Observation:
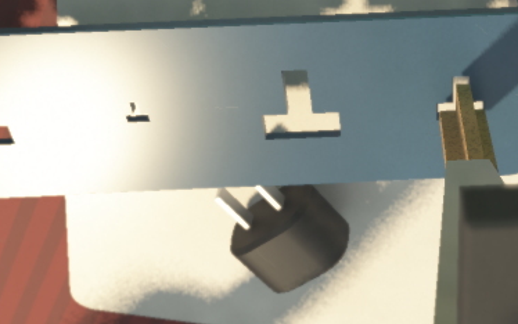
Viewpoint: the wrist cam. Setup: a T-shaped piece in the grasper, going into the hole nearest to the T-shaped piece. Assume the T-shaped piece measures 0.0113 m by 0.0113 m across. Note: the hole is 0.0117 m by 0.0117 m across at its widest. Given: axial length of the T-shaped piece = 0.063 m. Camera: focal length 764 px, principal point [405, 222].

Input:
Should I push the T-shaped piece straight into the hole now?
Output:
Yes. It's lined up and straight, so push it straight in.
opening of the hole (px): [461, 98]
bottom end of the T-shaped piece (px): [462, 103]
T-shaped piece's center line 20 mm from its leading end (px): [470, 147]
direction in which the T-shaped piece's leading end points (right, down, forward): [-0.03, -0.63, 0.78]
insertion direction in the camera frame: [-0.03, -0.63, 0.78]
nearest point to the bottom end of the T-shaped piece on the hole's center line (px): [462, 104]
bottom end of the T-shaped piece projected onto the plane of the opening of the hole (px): [461, 98]
